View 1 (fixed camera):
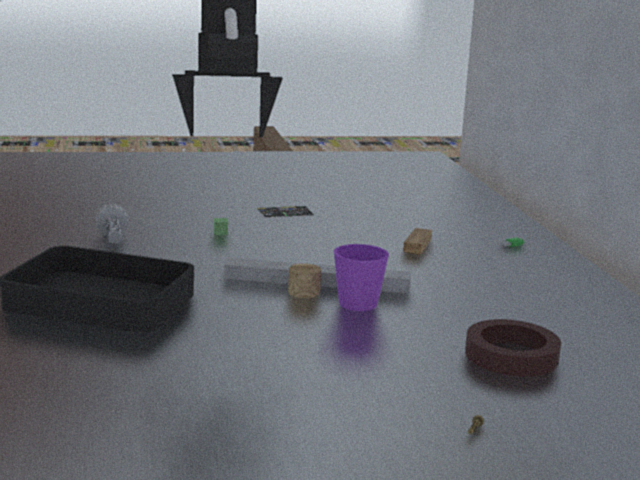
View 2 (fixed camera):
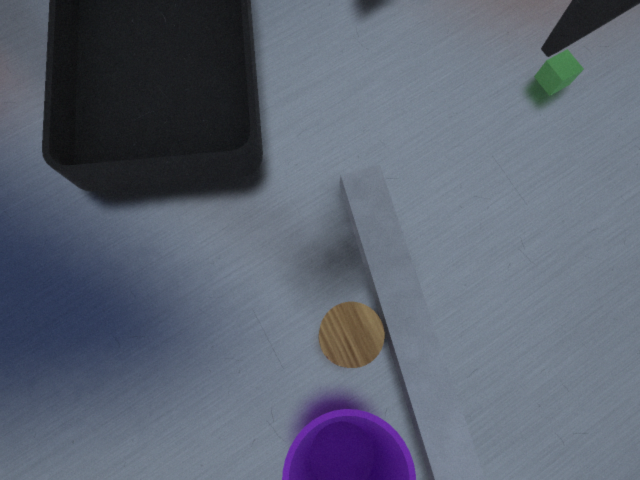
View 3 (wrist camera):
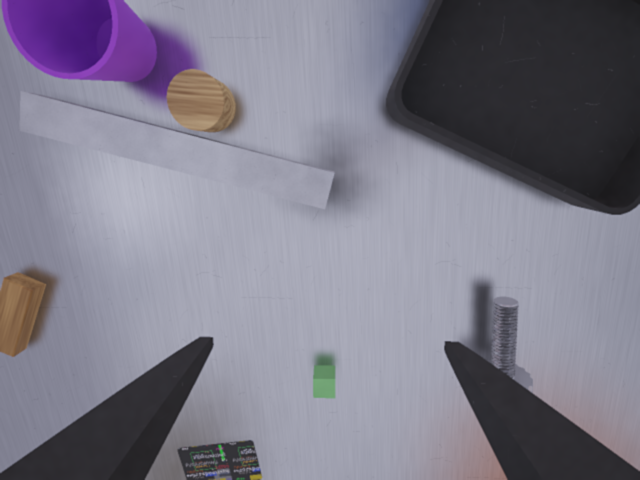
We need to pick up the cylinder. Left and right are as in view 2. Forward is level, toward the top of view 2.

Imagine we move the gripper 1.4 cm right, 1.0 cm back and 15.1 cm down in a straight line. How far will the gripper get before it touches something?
All the way
